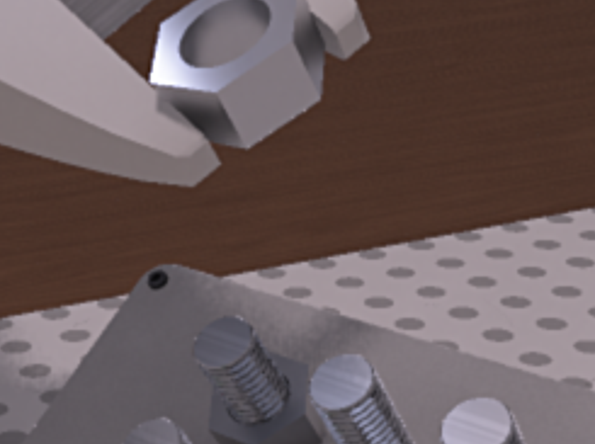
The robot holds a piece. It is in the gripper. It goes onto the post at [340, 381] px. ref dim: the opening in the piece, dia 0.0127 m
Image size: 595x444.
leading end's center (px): [255, 90]
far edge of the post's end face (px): [328, 358]
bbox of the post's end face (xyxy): [308, 353, 373, 410]
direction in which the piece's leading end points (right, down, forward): [0.43, 0.54, 0.73]
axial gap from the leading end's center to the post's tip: 64.9 mm
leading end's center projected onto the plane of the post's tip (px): [397, 370]
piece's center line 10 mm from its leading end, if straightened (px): [226, 34]
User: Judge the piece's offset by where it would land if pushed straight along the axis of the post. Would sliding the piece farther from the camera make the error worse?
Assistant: No
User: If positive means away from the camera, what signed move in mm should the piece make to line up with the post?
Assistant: +3.8 mm
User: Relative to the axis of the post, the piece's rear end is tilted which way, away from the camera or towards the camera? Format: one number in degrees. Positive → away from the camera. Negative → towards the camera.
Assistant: 2
